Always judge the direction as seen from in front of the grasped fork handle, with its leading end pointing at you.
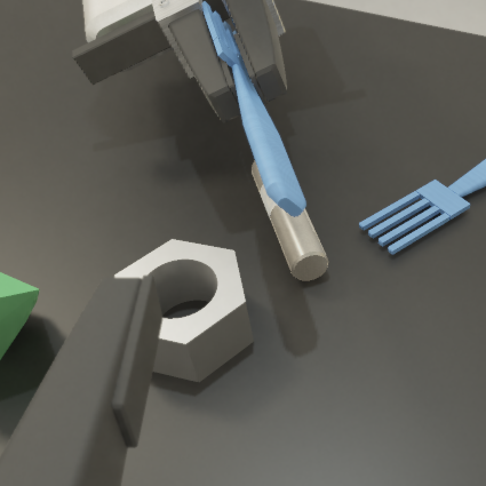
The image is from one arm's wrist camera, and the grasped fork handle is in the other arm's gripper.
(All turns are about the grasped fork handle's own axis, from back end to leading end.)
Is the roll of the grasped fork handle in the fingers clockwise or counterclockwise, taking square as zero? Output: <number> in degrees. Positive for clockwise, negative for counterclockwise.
-20
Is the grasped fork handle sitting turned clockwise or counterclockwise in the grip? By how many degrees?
20 deg counterclockwise
